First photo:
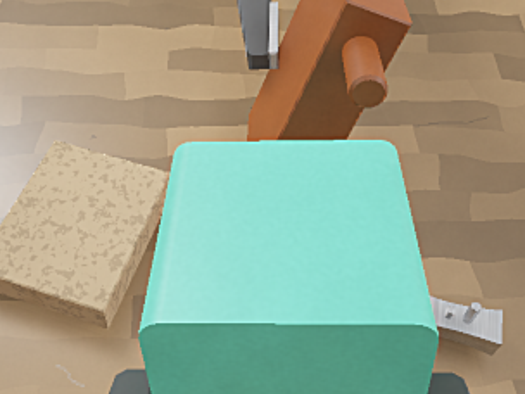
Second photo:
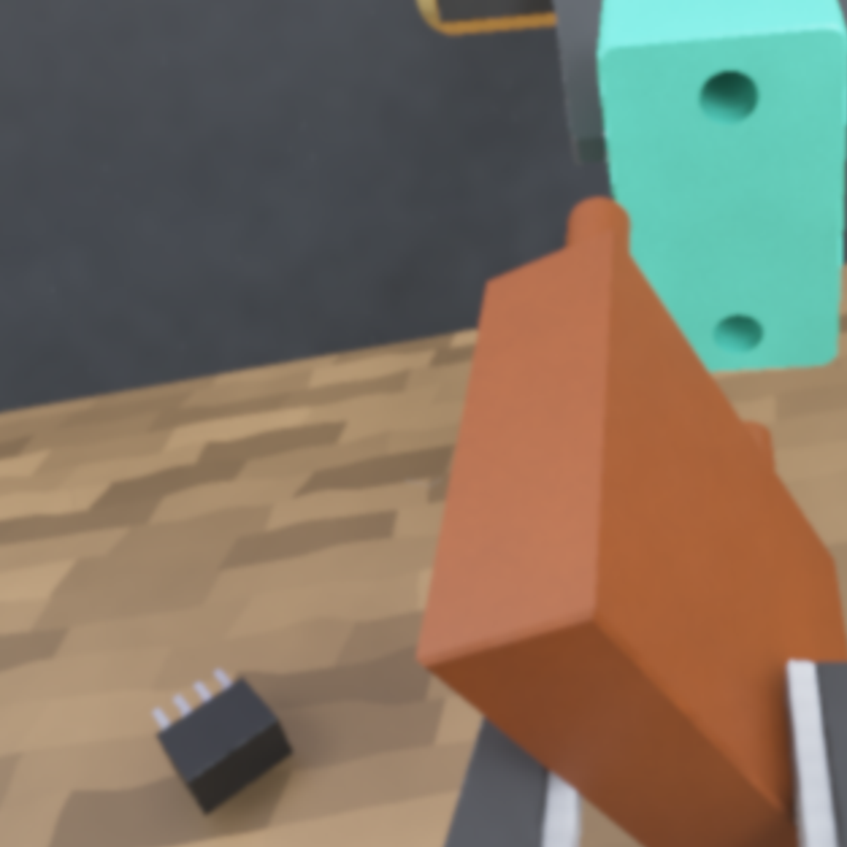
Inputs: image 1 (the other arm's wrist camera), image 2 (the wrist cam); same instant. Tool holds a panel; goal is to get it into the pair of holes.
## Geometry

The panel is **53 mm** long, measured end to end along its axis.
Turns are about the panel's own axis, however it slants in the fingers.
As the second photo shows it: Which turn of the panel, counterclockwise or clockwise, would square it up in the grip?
clockwise
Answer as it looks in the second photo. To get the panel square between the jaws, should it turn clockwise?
yes
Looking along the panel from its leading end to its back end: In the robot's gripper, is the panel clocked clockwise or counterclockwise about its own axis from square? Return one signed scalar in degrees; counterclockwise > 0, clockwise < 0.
-25
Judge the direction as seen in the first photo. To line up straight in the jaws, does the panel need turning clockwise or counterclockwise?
counterclockwise
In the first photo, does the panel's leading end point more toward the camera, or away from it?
toward
